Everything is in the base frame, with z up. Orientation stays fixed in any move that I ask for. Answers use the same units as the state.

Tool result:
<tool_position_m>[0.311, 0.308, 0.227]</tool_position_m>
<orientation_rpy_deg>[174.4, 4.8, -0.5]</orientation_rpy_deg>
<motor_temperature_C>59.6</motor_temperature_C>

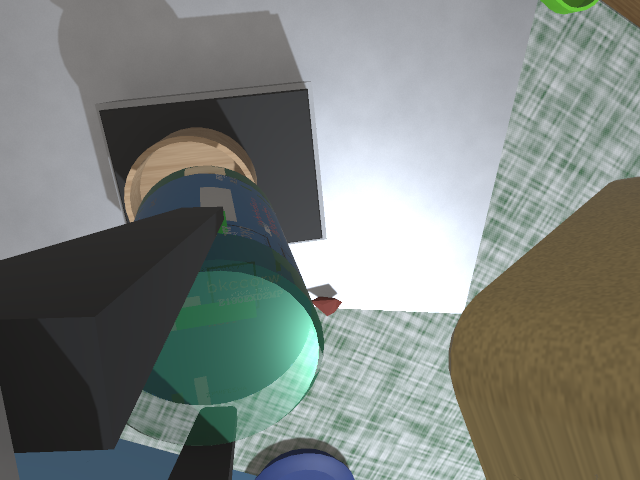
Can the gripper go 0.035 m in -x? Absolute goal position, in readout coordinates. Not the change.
[0.276, 0.308, 0.227]
